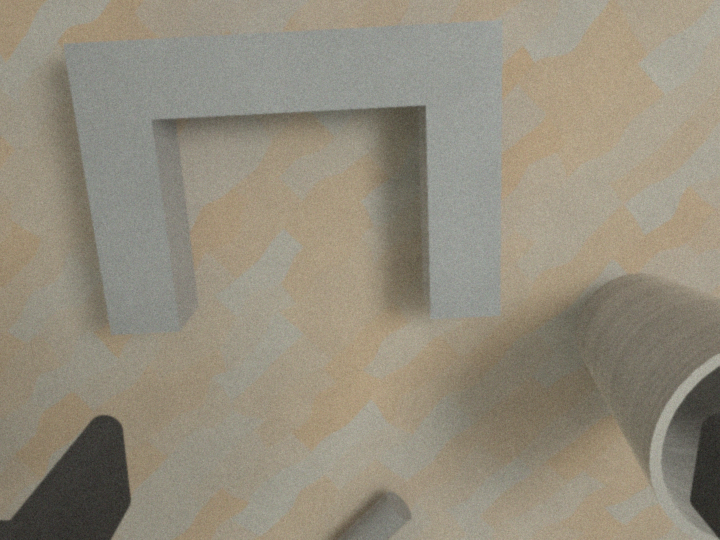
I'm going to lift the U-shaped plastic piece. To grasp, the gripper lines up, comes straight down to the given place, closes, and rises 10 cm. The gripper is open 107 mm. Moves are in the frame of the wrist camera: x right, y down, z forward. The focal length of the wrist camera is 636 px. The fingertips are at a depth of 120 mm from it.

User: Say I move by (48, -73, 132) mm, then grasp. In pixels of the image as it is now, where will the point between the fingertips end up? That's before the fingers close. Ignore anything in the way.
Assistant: (506, 177)

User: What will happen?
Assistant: It's held firmly, and lifts cleanly.
